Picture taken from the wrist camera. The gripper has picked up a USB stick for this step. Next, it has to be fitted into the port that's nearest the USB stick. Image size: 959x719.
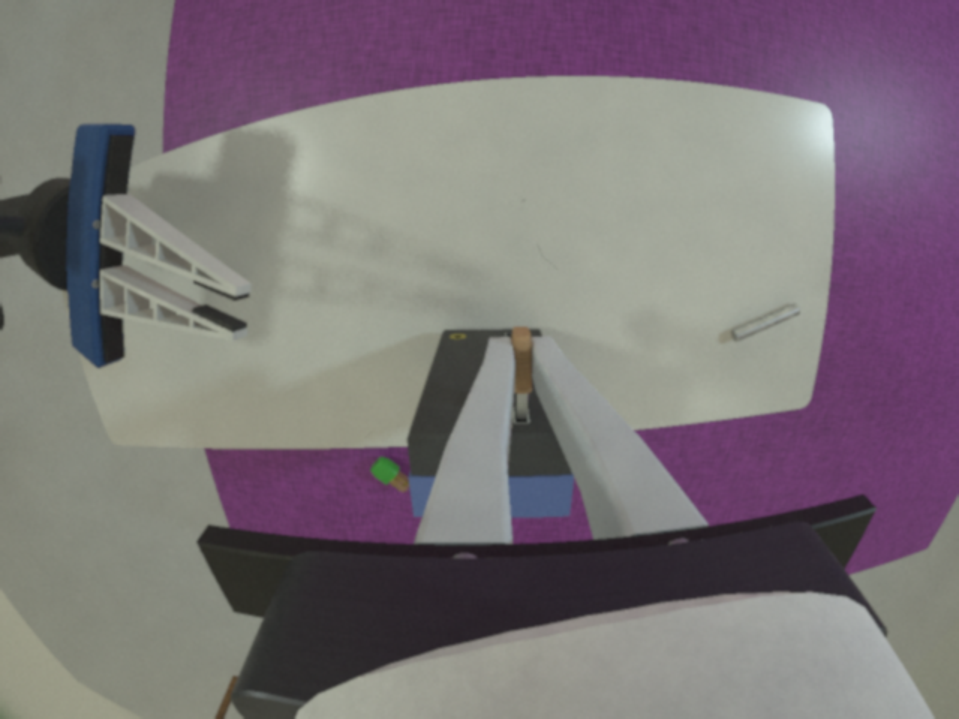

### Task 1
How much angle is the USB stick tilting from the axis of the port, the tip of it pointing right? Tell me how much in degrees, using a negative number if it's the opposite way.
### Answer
0
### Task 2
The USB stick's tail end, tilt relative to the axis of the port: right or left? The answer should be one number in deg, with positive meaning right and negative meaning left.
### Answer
0
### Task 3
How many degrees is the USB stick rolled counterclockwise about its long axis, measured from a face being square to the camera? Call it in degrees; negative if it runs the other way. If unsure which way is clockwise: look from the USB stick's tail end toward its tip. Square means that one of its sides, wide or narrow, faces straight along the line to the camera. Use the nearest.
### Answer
4
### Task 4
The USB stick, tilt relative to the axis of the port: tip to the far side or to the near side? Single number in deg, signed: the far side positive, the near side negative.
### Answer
0
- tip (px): [520, 412]
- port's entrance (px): [520, 415]
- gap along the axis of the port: 1.3 mm
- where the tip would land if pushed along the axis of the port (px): [520, 415]
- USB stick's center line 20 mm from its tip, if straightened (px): [521, 367]
